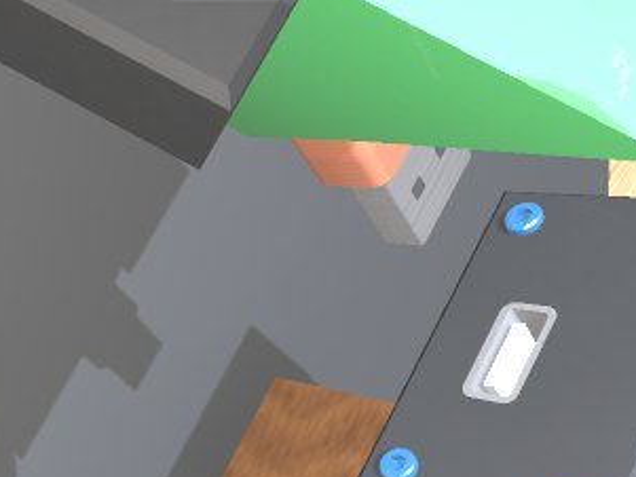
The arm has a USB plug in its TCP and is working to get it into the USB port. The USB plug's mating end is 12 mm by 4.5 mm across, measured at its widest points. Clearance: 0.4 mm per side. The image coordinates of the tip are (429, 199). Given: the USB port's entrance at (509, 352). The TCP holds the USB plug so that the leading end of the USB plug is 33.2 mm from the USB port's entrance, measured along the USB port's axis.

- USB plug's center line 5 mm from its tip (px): (412, 170)
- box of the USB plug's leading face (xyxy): [385, 153, 473, 247]
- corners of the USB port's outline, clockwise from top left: (509, 308), (550, 313), (508, 398), (468, 390)
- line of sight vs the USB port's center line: 37°
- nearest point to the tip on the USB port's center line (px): (412, 194)
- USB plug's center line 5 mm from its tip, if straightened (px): (412, 170)
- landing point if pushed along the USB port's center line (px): (524, 358)
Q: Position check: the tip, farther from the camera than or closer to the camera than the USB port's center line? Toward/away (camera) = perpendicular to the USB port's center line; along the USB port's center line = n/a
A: closer
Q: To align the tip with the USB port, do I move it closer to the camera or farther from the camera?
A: farther
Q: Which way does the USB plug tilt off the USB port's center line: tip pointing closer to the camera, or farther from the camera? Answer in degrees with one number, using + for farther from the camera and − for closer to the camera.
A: 0
